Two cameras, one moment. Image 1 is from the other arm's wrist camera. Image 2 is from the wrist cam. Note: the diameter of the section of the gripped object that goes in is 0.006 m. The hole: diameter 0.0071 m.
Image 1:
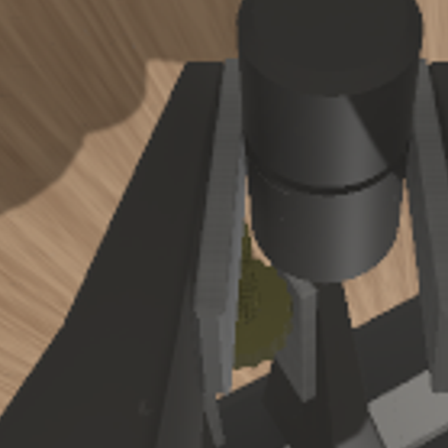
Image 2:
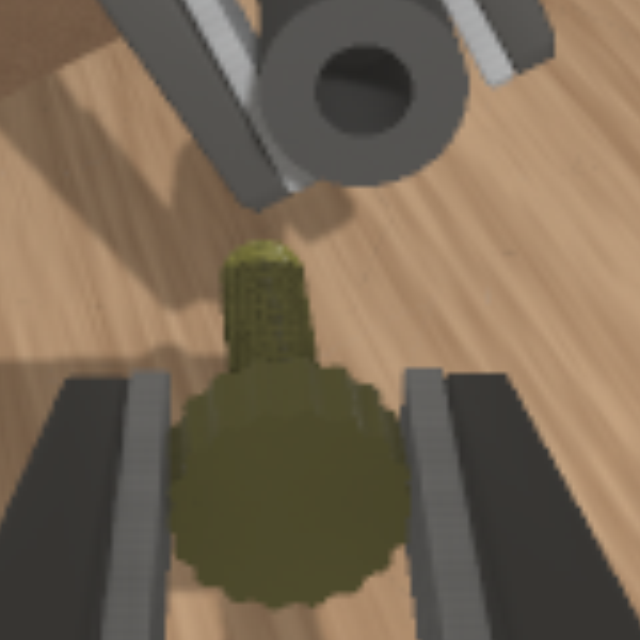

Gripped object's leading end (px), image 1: (224, 234)
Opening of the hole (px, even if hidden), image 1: (325, 217)
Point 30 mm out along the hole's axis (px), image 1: (322, 342)
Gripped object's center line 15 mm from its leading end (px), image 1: (234, 286)
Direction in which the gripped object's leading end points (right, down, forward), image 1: [0.00, -0.60, -0.80]
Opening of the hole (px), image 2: (364, 91)
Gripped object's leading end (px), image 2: (261, 275)
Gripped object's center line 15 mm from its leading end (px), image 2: (276, 398)
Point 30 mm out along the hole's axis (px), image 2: (394, 277)
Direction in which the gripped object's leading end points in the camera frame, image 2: [-0.06, -0.56, 0.83]
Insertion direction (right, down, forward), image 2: [-0.01, -0.50, 0.87]
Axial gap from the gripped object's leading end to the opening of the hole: 10.8 mm
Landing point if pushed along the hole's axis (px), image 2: (260, 210)
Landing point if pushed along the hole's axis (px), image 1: (218, 181)
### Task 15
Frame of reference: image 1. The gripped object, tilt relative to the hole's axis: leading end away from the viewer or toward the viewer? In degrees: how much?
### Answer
5° toward
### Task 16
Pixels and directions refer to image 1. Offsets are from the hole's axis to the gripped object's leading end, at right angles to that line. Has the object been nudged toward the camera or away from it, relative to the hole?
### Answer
Away from it
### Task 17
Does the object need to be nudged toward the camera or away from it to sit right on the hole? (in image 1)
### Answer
Toward it
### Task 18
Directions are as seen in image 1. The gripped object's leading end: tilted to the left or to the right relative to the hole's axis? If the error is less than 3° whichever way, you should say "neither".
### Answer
neither
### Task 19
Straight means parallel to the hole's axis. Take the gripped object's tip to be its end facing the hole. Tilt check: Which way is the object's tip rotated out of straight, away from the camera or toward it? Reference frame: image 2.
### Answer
The tip is rotated 4° toward the camera.
